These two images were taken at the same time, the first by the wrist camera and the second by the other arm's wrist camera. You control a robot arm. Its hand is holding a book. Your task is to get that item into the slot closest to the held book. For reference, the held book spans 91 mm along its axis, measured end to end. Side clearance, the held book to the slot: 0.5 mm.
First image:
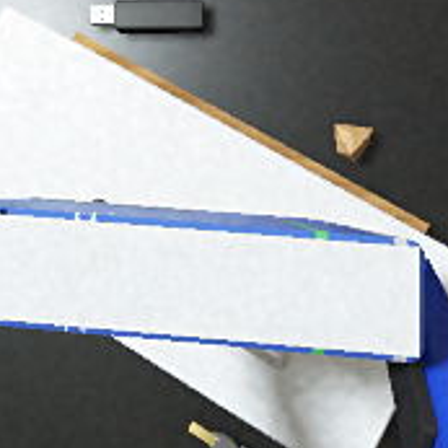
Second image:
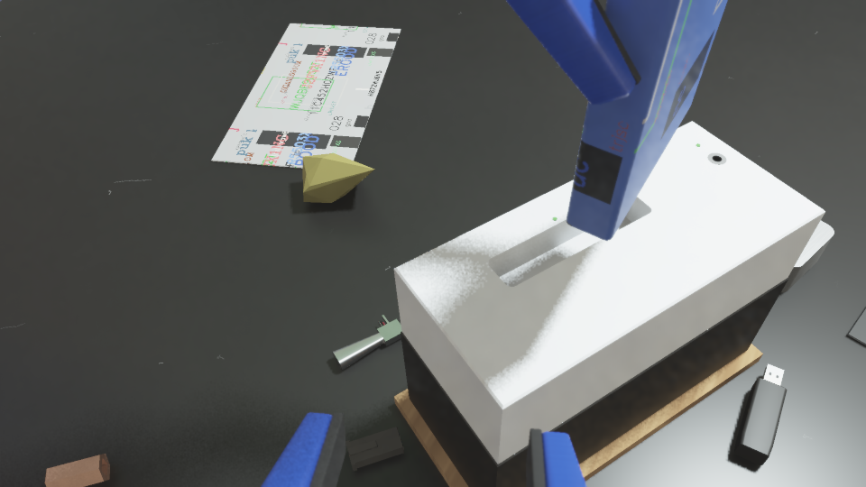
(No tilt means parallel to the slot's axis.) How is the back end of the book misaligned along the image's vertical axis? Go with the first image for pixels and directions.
Tilted up
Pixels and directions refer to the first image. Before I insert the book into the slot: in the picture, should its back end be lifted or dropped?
Dropped
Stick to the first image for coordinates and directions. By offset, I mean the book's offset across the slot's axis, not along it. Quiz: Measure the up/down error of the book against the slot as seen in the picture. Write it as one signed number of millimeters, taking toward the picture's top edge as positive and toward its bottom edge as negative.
+16 mm
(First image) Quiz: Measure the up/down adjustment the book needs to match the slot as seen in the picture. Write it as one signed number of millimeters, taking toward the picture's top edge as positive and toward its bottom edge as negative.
-16 mm
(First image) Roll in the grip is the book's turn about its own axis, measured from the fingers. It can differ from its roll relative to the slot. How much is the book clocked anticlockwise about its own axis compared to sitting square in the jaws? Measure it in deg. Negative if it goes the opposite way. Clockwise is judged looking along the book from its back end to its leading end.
0
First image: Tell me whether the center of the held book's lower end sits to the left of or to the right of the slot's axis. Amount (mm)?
right, 2 mm
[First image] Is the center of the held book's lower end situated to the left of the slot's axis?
no
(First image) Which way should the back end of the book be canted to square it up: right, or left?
It should be canted left.
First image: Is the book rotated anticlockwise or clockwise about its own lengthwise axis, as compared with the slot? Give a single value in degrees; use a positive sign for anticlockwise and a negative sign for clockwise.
25
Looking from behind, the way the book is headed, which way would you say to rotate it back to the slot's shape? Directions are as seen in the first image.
Clockwise.
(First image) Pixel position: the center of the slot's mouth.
[186, 280]
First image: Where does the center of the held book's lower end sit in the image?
[174, 240]
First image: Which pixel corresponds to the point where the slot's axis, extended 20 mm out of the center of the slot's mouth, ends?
[178, 291]
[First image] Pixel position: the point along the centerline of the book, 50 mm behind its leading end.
[164, 255]
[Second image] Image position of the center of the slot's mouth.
[572, 235]
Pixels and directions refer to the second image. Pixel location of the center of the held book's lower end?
[631, 161]
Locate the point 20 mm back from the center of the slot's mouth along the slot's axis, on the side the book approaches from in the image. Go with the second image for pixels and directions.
[578, 200]
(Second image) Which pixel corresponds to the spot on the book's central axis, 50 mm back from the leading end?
[666, 38]
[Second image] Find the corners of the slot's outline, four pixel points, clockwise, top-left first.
[485, 261], [626, 188], [654, 210], [510, 289]
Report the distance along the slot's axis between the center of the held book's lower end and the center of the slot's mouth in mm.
48 mm
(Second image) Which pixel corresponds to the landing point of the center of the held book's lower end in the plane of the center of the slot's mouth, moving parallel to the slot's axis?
[609, 252]
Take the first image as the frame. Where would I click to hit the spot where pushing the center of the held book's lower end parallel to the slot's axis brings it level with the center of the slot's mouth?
[193, 225]
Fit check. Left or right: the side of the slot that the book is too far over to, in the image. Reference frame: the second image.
Right
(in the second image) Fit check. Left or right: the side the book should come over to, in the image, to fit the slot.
Left
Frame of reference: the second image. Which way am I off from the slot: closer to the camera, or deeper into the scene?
Closer to the camera.
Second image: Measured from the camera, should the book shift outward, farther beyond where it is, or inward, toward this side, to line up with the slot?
Outward
